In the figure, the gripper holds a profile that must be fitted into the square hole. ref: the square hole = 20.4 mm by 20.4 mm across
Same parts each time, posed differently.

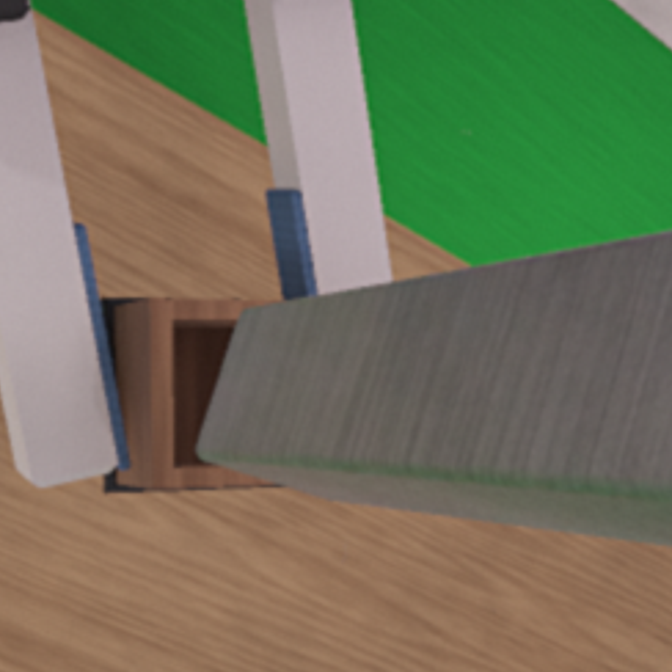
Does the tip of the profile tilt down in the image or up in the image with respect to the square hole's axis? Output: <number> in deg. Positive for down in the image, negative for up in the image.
0
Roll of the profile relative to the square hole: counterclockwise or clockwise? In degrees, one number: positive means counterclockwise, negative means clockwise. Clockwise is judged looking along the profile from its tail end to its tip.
-19
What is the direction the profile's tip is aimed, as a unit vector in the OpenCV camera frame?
[-0.49, 0.01, 0.87]
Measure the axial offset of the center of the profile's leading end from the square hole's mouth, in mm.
24.7 mm

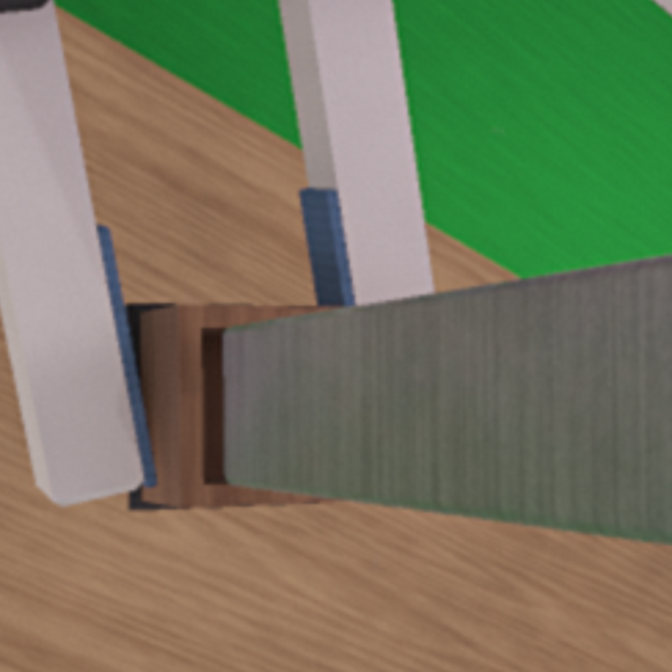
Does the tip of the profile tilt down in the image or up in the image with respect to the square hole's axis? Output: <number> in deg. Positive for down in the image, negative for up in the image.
0
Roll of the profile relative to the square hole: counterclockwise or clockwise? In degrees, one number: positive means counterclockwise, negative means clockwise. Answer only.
0
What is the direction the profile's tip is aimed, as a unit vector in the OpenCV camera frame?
[-0.48, 0.01, 0.88]
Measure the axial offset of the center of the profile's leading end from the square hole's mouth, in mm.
9.3 mm

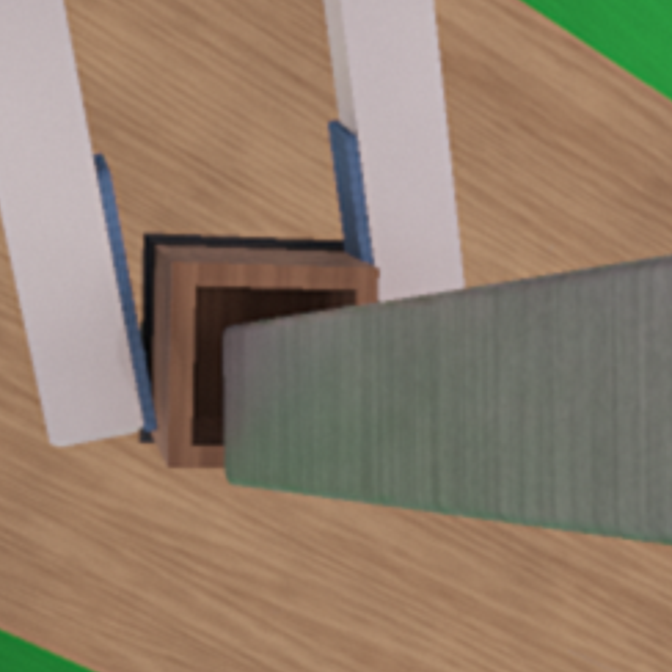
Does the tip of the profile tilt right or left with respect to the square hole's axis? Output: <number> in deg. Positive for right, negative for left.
-9
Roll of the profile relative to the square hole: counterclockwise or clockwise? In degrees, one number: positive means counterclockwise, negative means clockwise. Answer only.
0
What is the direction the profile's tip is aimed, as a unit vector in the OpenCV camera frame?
[-0.48, 0.01, 0.88]
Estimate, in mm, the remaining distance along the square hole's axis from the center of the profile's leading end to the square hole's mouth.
Can't tell exactly when looking along the axis: probably 0 to 19 mm. A look from the side would settle it.

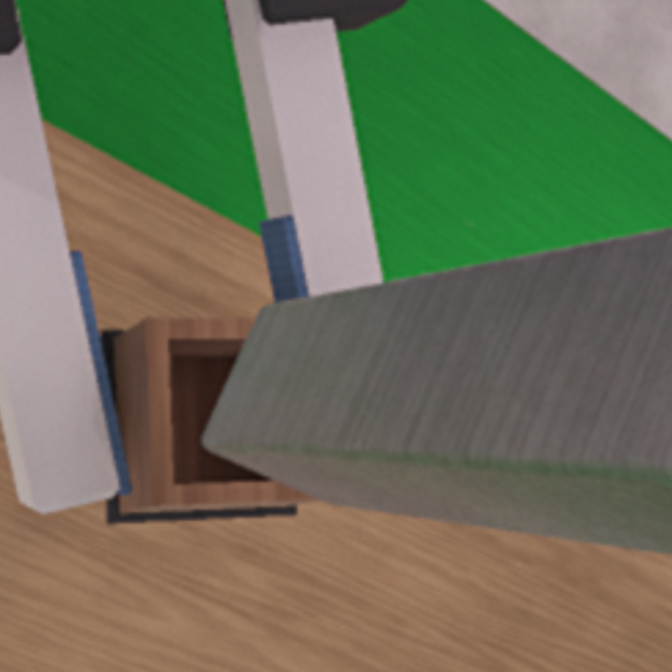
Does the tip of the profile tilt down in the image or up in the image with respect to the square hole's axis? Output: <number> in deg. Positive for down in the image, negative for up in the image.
-6
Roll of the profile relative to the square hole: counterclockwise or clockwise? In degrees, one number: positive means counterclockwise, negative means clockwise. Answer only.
-25
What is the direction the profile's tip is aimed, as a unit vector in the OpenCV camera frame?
[-0.48, 0.01, 0.88]
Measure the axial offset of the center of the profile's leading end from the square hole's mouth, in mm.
26.5 mm

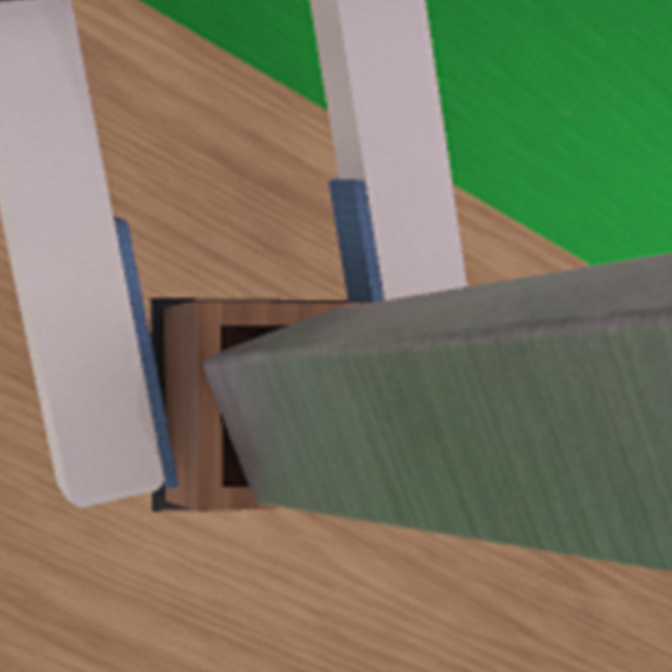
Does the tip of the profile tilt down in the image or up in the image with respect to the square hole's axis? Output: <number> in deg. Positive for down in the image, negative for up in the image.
+1
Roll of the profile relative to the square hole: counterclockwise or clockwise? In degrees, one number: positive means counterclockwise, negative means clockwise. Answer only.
+21
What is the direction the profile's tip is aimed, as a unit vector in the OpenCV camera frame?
[-0.48, 0.01, 0.88]
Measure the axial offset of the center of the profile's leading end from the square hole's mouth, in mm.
0.8 mm

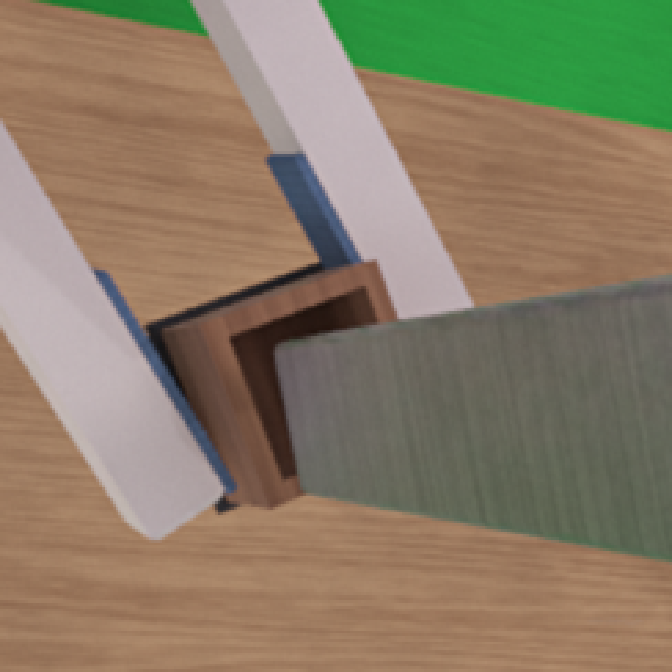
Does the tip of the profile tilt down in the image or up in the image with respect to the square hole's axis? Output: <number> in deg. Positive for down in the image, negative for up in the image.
0
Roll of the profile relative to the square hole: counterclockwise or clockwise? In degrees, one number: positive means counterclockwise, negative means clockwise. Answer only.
-10
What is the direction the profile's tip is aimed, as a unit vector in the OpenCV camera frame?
[-0.41, 0.01, 0.91]
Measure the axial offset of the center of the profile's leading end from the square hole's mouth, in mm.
10.5 mm

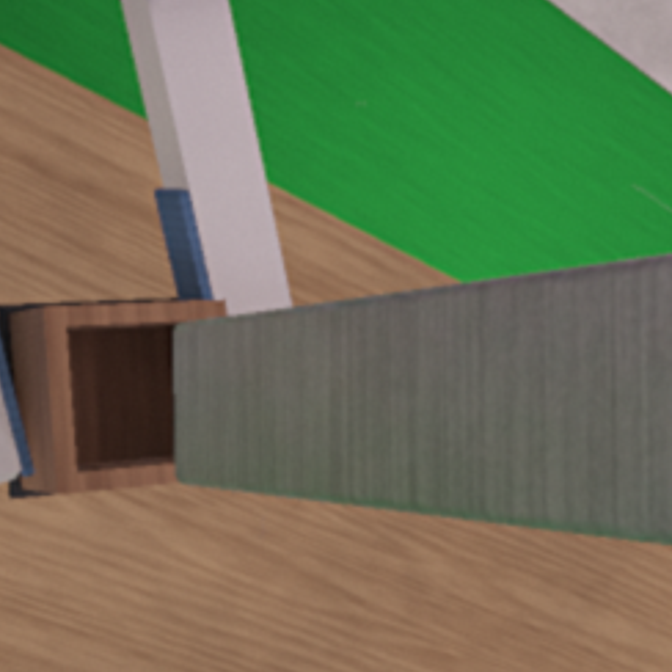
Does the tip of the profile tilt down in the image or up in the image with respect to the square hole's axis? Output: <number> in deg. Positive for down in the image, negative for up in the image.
0
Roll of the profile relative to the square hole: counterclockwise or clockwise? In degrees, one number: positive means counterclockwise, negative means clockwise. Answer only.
-3
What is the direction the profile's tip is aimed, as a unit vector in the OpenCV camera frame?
[-0.53, 0.00, 0.85]
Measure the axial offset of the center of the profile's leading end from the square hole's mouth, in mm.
35.5 mm

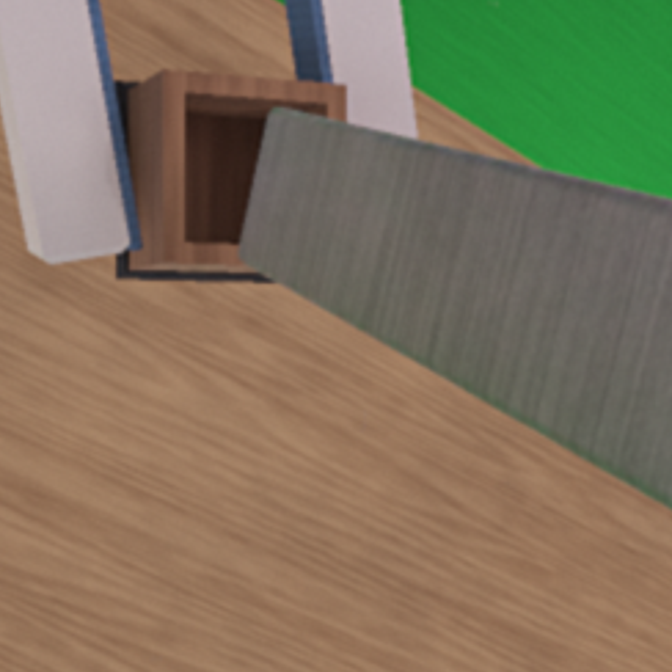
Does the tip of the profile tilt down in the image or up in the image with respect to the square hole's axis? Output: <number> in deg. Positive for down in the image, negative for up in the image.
-10
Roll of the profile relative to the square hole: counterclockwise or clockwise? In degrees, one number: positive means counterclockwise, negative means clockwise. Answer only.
-10
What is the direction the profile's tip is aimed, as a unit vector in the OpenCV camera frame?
[-0.44, -0.22, 0.87]
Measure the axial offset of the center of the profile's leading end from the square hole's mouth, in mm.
24.5 mm
